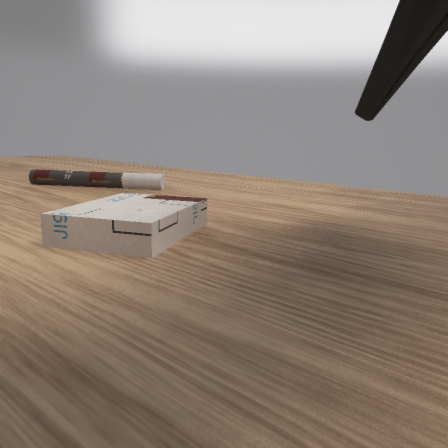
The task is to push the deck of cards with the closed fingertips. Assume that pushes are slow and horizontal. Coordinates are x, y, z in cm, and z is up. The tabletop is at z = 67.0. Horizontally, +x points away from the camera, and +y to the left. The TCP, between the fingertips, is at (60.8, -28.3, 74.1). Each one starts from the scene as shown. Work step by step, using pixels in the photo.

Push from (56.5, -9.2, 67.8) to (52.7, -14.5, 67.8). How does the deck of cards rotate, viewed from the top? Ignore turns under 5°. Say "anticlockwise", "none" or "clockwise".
Center of mass: (135, 219)
Path: (68, 210) to (143, 225)
Looking along the push, its line passes 0.9 cm right of the center of mass.
Pushing on the right turns it counterclockwise.
Answer: anticlockwise

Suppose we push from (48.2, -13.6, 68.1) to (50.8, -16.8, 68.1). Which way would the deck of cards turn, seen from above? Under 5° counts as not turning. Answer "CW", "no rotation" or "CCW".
Center of mass: (135, 219)
Path: (102, 240) to (182, 228)
Looking along the push, its line passes 4.6 cm right of the center of mass.
Pushing on the right turns it counterclockwise.
Answer: CCW

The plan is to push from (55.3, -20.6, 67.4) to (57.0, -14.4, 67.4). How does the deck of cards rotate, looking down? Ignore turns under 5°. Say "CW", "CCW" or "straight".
Center of mass: (135, 219)
Path: (252, 225) to (154, 217)
Looking along the push, its line passes 2.8 cm right of the center of mass.
Pushing on the right turns it counterclockwise.
Answer: CCW
